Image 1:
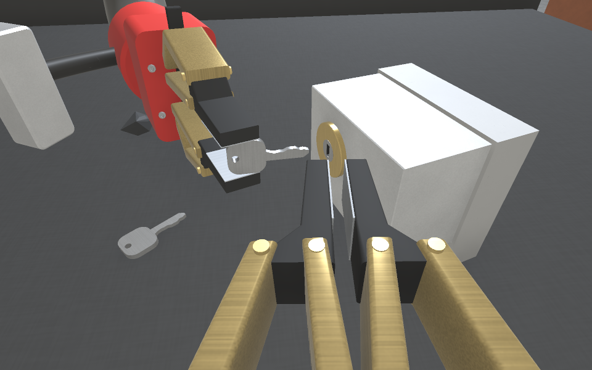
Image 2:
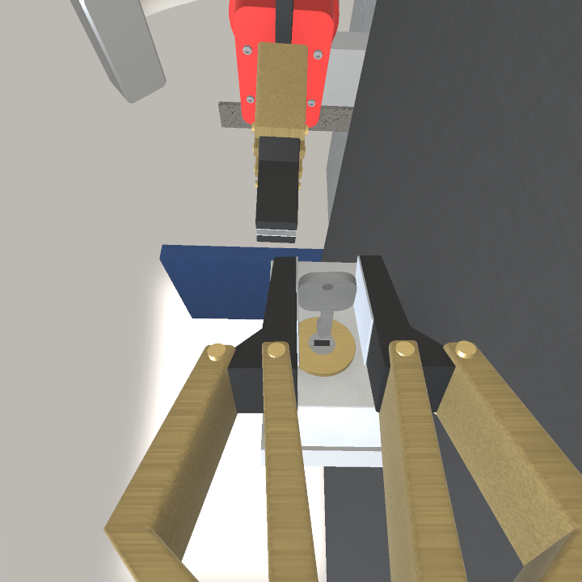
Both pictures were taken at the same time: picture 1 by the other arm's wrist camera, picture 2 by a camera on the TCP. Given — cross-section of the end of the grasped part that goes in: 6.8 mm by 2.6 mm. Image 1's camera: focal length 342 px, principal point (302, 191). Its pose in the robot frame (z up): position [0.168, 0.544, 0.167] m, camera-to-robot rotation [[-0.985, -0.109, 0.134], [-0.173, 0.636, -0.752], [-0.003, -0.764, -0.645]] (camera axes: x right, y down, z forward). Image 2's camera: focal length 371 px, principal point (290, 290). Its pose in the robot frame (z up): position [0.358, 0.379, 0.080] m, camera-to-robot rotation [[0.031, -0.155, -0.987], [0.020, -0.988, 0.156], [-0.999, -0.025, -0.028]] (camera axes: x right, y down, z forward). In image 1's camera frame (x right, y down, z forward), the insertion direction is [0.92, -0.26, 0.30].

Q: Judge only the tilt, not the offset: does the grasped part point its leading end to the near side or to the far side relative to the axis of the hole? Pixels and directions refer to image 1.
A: near side

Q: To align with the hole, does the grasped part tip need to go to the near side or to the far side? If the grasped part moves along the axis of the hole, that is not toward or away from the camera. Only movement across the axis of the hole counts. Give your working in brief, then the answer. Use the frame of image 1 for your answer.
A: Image 1: leading end at (308, 150), hole at (327, 150)
Image 2: leading end at (322, 335), hole at (321, 343)
Let g be the gap along the axis, d the offset away from image 1's camera, and s the offset downward in image 1
s ≈ -2.8 mm
In image 1 it looks 10.7 mm out along the axis: 0.92 g + 0.39 d = 10.7
In image 2 it looks 3.3 mm out along the axis: 0.57 g - 0.55 d + 0.61 s = 3.3
Solving: g = 10.8 mm, d = 2.0 mm
Answer: near side

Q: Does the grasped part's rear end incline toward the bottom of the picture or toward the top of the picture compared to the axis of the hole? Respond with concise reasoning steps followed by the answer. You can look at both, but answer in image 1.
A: Leading end at (308, 150)
30 mm back along its center line: (254, 155)
If it were straight, that would be at (256, 162)
The difference has a component of 7.7 px toward the top of the picture
At about 1.88 px/mm, that's 7.7 / 1.88 = 4.1 mm
Its rear end leans asin(4.1 / 30) = 8° that way, so its leading end points toward the bottom of the picture
Answer: up
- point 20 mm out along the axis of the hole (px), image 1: (295, 158)
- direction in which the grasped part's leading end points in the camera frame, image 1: [0.96, -0.12, 0.23]
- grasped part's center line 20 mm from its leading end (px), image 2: (324, 312)
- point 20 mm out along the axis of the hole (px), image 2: (326, 316)
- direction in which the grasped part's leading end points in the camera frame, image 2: [0.02, 0.56, 0.83]
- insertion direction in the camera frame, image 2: [-0.04, 0.67, 0.74]
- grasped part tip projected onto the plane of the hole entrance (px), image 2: (320, 349)
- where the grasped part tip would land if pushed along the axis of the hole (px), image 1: (325, 146)

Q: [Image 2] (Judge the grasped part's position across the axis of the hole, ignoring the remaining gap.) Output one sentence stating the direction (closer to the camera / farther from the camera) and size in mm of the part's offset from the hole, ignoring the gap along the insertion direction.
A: The part is 3.5 mm closer to the camera.
